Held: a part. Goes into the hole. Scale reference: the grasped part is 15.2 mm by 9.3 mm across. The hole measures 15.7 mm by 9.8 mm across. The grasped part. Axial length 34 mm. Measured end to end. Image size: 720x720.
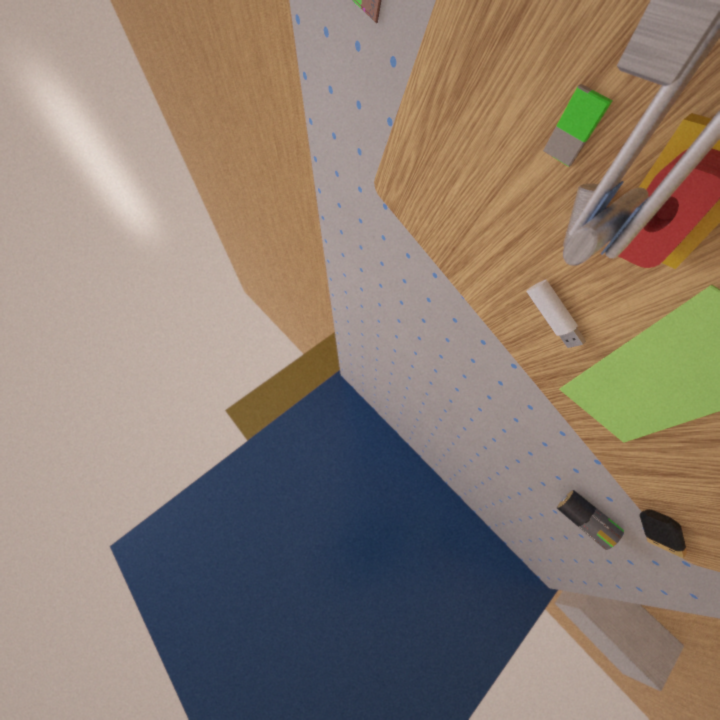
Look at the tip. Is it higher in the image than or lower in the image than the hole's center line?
Higher
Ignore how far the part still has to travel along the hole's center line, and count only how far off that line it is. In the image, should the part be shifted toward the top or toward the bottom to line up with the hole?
Toward the bottom
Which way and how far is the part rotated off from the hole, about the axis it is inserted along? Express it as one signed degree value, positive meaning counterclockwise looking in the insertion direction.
-4°
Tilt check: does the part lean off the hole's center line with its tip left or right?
Right
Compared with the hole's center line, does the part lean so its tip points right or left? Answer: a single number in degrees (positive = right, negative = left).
2
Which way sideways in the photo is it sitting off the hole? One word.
left
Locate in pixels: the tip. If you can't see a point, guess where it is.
[630, 206]
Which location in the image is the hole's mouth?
[659, 215]
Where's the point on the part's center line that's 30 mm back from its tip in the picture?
[584, 243]
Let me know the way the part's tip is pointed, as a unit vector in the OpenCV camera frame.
[0.77, -0.56, 0.31]
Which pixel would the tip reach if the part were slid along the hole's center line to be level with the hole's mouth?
[659, 181]
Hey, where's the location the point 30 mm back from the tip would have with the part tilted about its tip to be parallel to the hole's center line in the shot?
[587, 244]
